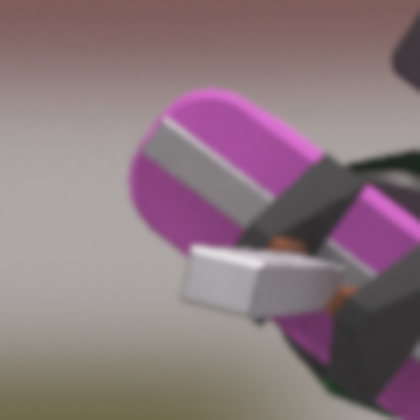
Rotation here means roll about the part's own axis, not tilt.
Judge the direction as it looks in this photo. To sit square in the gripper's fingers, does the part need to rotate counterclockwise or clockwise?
clockwise
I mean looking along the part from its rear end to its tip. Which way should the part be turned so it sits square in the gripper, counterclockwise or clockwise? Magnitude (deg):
23° counterclockwise
